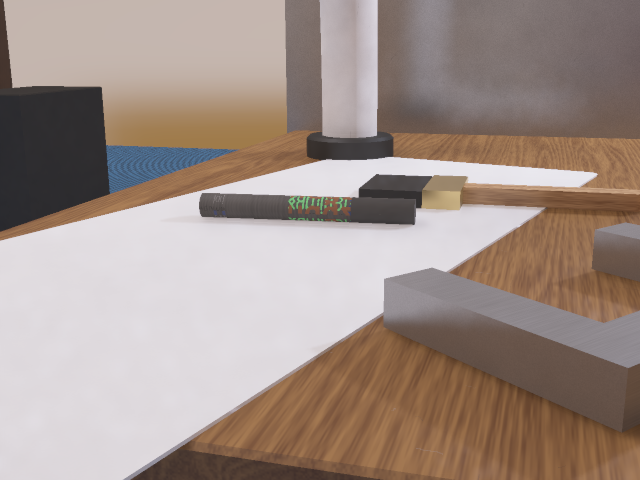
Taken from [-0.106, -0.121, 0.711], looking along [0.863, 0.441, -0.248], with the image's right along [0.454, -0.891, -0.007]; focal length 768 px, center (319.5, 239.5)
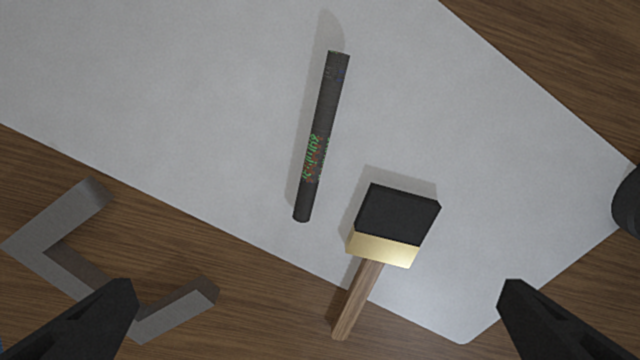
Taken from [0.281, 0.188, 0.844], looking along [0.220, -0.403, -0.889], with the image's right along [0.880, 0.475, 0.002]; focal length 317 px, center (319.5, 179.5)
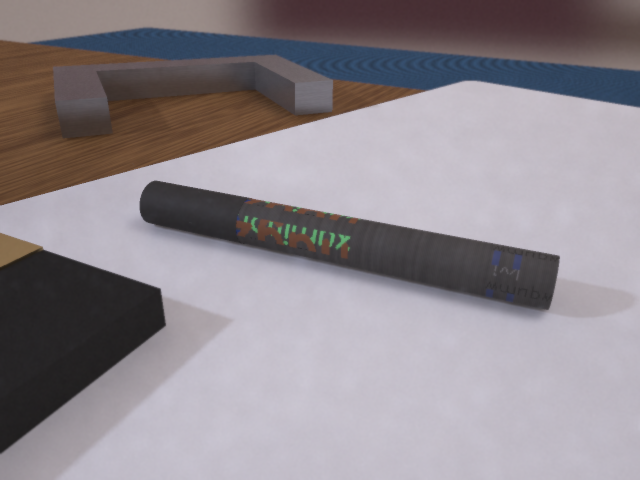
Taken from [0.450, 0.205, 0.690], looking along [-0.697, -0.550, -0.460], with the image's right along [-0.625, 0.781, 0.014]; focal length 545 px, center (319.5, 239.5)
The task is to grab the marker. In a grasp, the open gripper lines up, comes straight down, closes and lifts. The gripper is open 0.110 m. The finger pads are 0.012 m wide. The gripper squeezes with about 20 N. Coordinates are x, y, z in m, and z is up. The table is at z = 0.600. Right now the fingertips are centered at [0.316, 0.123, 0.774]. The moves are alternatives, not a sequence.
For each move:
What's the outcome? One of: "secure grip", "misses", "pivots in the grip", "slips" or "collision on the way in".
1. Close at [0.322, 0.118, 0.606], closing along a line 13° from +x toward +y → secure grip
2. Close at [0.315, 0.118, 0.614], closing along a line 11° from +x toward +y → slips
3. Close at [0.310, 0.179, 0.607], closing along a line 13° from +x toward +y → secure grip
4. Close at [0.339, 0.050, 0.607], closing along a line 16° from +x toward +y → collision on the way in
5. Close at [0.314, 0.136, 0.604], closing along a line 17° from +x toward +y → secure grip
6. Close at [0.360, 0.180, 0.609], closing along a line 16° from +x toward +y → collision on the way in
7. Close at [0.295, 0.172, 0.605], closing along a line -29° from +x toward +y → slips
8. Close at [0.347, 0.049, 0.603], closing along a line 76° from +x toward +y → slips
